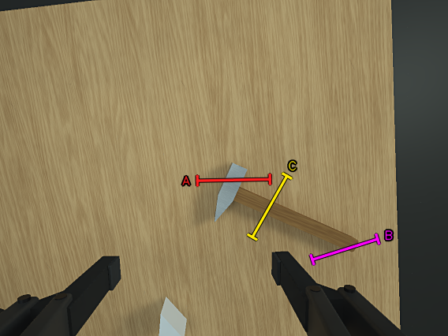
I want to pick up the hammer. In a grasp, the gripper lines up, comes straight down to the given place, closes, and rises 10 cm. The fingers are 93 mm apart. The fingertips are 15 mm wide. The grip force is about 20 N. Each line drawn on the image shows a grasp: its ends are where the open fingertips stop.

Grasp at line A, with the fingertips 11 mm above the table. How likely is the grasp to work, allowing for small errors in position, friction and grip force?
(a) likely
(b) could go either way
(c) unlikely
a
